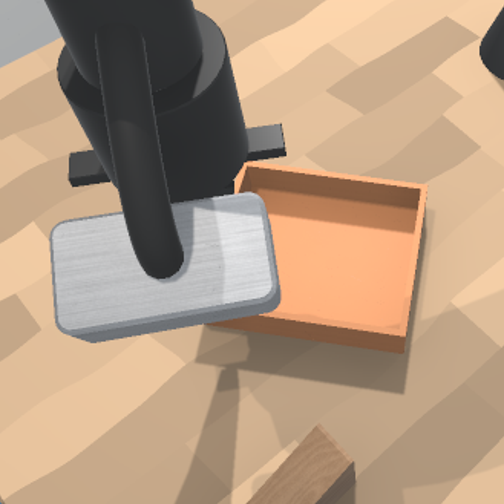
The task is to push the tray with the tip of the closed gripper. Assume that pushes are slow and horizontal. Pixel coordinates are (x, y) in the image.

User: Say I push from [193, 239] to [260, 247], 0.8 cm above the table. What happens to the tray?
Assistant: It slides along with almost no turn.
